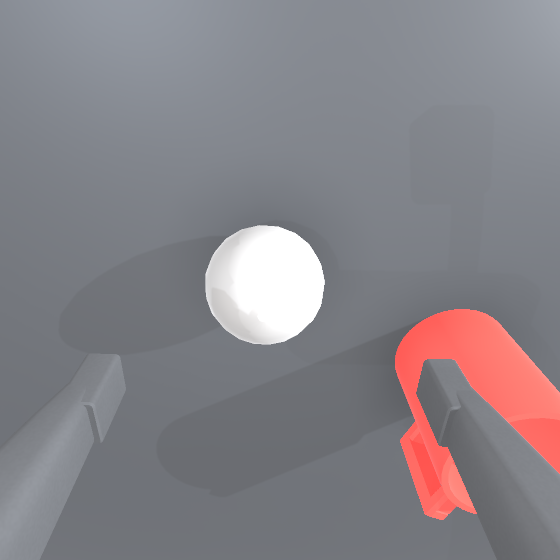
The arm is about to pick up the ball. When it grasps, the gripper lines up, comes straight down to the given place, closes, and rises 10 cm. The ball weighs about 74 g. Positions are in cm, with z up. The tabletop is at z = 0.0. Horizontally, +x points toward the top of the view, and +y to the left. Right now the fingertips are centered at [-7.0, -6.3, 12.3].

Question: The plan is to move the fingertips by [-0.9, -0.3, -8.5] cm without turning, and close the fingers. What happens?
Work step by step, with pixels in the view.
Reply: Open fingertips: [187, 272] and [368, 276]
Their height above the table: 3.8 cm
Way in: clear.
The fingers overlap it by 2.3 cm from their tips.
Width at the pads: 5.8 cm
Once gripped, the pads press on it about 15° from head-on.
Weight: about 74 g
Center of mass: [264, 284], 1.0 cm horizontally from the middle of where it's gripped
The pads can hold that.
Answer: It's held firmly, and lifts cleanly.
